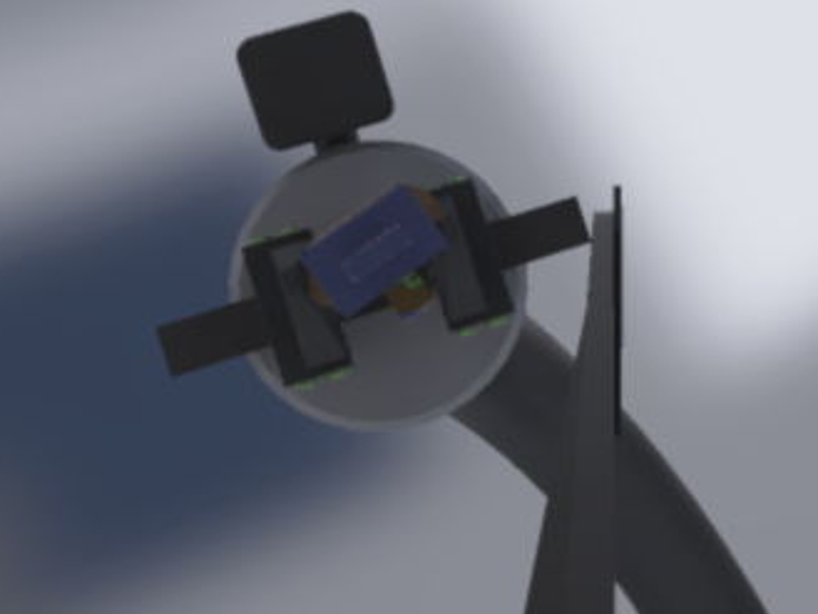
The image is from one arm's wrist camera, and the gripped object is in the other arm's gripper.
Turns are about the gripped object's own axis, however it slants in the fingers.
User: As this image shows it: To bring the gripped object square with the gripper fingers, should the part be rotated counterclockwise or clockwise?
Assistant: clockwise
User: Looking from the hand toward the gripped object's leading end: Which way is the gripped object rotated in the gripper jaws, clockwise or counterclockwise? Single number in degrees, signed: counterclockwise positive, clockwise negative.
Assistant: -18.5
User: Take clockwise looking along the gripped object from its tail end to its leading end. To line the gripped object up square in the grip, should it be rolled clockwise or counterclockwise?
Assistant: counterclockwise
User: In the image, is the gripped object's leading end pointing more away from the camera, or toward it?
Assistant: toward
